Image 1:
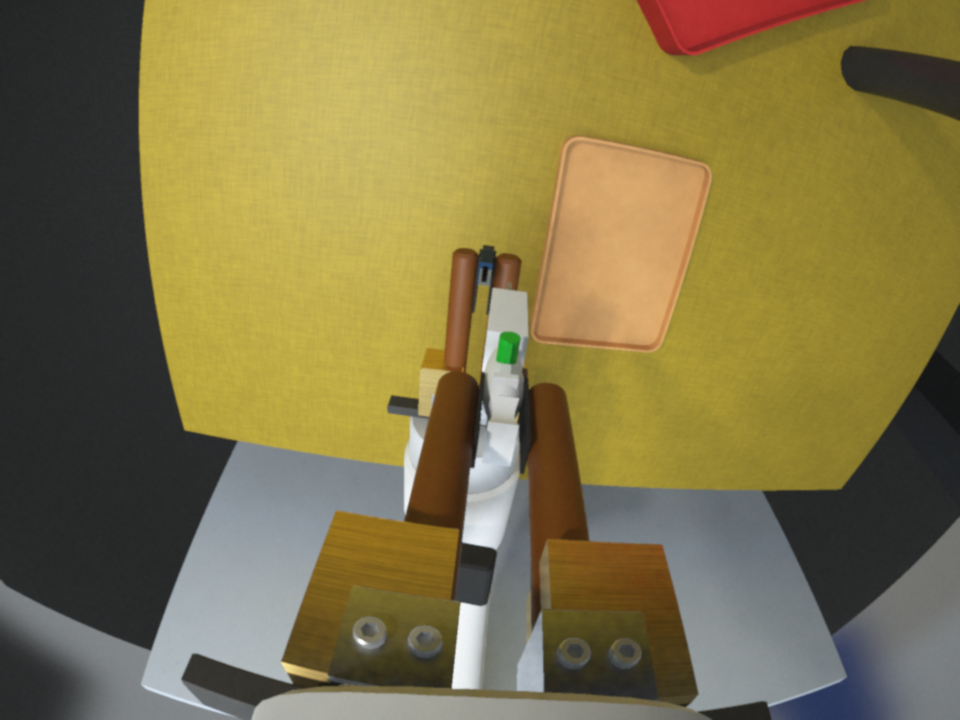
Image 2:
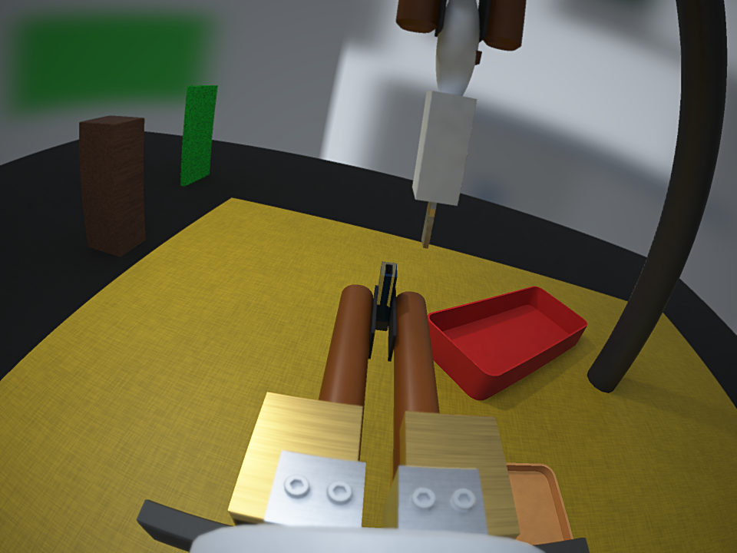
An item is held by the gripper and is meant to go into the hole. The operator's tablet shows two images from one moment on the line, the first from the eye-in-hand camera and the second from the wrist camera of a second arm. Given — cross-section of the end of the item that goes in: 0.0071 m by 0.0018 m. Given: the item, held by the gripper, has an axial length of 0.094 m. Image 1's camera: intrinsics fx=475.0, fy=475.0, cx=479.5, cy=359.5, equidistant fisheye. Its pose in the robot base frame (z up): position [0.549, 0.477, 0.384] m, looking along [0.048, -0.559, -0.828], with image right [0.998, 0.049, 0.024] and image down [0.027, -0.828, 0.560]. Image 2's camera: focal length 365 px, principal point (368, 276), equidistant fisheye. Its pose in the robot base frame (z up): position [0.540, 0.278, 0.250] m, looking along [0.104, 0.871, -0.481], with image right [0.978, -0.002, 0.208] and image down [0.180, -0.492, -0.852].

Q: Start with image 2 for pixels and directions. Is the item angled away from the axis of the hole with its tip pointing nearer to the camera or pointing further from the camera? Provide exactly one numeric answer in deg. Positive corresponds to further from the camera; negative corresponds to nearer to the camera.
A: 0

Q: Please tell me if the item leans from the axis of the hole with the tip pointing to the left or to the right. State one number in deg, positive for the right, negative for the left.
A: 0

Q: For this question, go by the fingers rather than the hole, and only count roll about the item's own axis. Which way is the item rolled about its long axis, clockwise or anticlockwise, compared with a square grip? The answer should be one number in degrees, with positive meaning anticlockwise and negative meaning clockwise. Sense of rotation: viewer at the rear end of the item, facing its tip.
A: 0

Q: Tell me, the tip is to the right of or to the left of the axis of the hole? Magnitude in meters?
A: 0.0107 m right

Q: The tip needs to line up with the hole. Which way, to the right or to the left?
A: left
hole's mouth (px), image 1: (484, 274)
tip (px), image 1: (508, 289)
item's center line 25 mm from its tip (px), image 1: (506, 317)
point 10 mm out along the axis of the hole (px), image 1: (483, 283)
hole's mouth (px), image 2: (389, 268)
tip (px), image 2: (424, 244)
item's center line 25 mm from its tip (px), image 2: (437, 173)
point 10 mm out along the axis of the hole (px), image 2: (393, 243)
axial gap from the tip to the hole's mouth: 0.0115 m
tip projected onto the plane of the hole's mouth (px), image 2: (418, 273)
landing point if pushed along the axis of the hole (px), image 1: (508, 278)

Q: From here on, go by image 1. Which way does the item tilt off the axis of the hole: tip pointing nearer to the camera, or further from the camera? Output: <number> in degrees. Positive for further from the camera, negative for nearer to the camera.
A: 0
